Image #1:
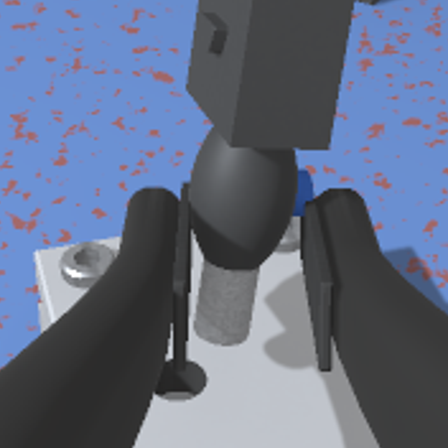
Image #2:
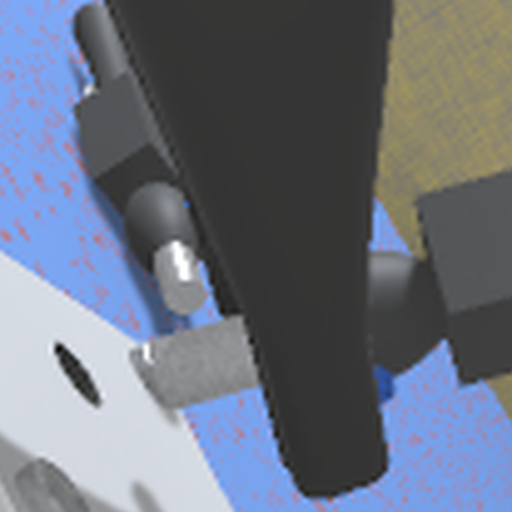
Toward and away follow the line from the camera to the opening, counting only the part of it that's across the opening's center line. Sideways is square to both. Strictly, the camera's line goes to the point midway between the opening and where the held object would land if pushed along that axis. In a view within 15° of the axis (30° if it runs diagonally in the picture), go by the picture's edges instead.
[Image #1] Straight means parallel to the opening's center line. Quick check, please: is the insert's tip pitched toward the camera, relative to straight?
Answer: Yes

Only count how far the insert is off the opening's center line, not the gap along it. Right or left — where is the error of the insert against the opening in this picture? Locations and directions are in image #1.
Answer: Right

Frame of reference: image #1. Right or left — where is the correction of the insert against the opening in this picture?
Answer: Left

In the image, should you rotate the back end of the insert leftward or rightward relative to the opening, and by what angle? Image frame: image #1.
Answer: Leftward, 8.3°
